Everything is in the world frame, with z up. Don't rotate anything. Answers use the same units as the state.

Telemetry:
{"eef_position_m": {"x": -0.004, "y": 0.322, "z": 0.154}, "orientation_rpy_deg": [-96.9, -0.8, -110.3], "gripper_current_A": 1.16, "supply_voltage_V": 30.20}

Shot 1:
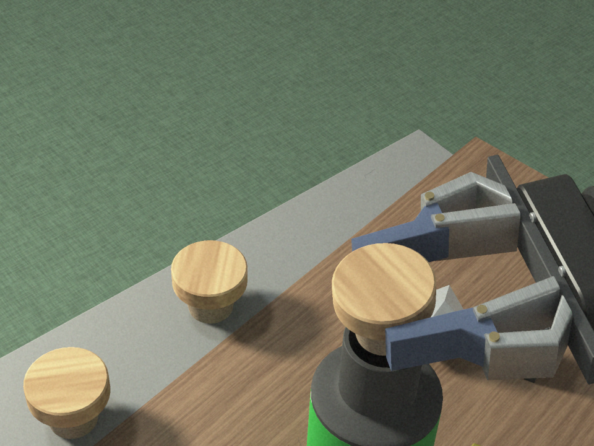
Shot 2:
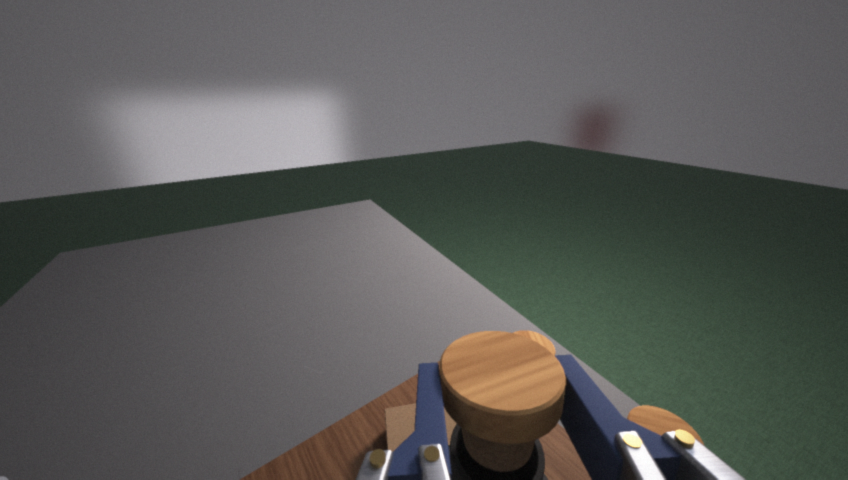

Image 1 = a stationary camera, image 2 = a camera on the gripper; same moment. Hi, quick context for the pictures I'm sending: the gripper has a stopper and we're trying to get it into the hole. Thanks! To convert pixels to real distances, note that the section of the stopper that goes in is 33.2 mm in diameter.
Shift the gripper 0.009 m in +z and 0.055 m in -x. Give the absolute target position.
{"x": -0.059, "y": 0.322, "z": 0.163}
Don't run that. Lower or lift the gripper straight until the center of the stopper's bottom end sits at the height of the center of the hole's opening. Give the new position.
{"x": -0.004, "y": 0.322, "z": 0.148}
